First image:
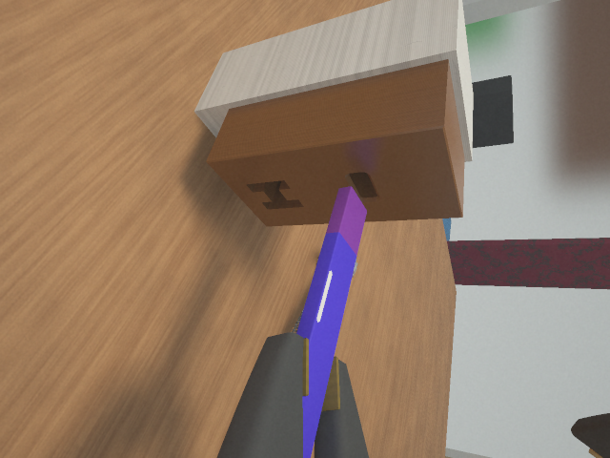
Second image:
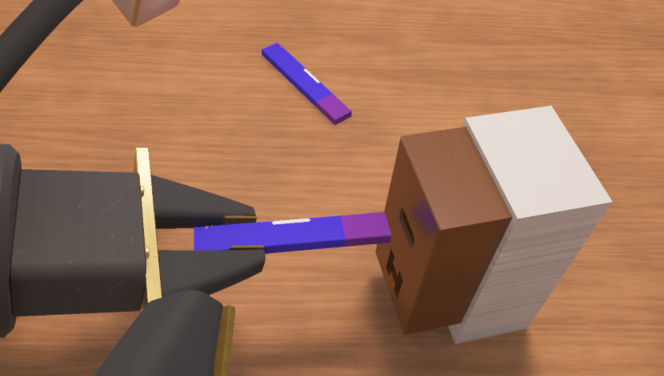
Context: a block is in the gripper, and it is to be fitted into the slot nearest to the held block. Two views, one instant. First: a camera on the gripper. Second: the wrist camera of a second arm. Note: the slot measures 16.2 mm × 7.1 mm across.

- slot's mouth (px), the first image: (363, 188)
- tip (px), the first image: (353, 200)
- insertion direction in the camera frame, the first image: [0.22, -0.85, 0.47]
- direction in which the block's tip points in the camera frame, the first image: [0.26, -0.79, 0.55]
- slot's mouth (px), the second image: (406, 228)
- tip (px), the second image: (387, 227)
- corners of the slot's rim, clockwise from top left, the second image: (402, 209), (413, 238), (411, 247), (400, 218)
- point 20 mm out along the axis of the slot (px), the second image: (364, 235)
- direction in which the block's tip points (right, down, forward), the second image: [0.99, -0.07, 0.13]
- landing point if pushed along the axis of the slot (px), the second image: (403, 224)
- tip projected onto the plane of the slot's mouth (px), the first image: (356, 183)

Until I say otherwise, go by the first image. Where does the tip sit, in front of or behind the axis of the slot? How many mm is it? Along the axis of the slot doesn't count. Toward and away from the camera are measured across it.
2.3 mm in front

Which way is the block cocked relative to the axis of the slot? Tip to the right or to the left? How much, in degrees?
3 deg right

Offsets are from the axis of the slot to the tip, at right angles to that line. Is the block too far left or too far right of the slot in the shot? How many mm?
Left, 2.8 mm

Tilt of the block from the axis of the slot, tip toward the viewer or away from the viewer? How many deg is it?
5 deg away

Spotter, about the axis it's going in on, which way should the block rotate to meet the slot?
Clockwise

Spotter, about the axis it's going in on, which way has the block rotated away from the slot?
Counterclockwise

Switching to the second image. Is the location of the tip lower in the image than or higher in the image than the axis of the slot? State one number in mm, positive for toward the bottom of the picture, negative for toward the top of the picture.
-1.9

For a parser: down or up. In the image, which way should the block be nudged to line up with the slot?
down
